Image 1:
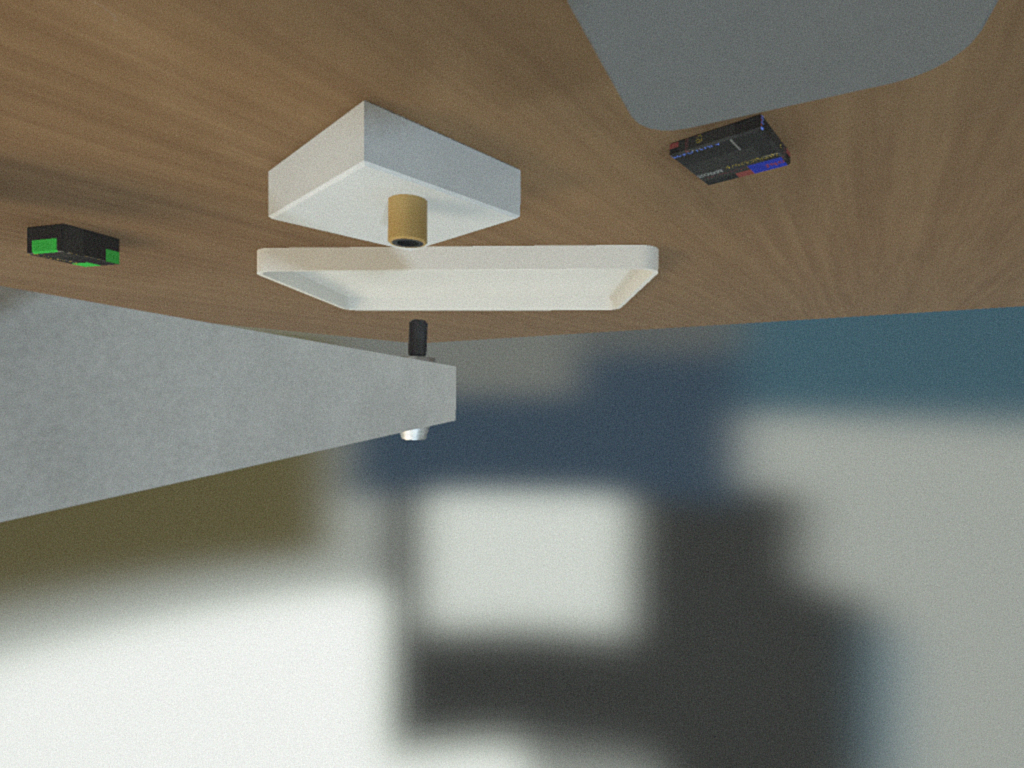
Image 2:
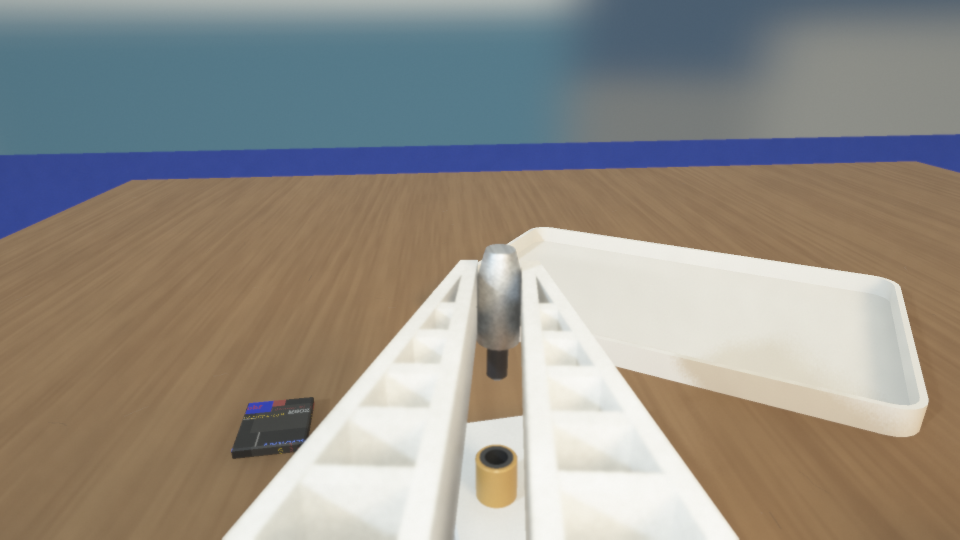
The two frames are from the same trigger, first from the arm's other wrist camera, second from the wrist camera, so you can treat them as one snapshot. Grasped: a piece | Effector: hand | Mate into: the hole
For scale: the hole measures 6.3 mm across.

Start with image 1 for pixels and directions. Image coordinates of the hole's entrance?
x=407, y=243
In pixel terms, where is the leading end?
x=418, y=320
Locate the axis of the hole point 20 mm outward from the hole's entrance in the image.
x=407, y=312
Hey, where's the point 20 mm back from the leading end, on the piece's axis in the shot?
x=415, y=387
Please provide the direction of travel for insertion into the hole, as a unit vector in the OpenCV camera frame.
[0.01, -1.00, -0.01]
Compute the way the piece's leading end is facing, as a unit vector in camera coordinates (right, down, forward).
[0.04, -1.00, 0.00]
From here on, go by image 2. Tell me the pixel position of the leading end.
x=496, y=376
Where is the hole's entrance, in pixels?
x=496, y=457
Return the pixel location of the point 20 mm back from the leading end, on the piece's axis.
x=498, y=306
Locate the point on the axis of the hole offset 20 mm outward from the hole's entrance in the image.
x=496, y=392
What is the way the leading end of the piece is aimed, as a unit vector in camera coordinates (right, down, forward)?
[-0.01, 0.92, 0.39]
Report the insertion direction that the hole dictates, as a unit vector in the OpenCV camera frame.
[0.01, 0.93, 0.37]
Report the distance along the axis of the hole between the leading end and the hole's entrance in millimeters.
21.5 mm
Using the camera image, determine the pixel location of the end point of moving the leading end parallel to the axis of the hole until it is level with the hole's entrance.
x=496, y=444
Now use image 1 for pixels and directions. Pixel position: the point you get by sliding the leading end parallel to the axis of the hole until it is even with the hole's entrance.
x=419, y=247
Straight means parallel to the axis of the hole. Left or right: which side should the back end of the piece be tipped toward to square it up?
Right
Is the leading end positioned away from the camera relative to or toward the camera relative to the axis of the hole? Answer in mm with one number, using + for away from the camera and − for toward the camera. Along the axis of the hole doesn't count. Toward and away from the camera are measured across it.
3.9
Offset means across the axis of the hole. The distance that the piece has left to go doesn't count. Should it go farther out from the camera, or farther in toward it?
Farther in toward the camera, 3.9 mm.
